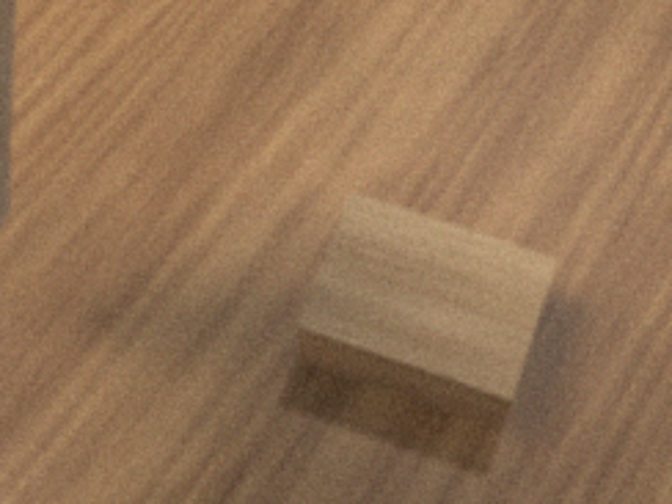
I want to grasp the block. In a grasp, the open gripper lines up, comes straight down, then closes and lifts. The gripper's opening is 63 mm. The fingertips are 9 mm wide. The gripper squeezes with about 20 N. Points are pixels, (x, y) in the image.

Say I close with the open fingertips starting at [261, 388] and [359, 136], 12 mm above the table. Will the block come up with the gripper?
No
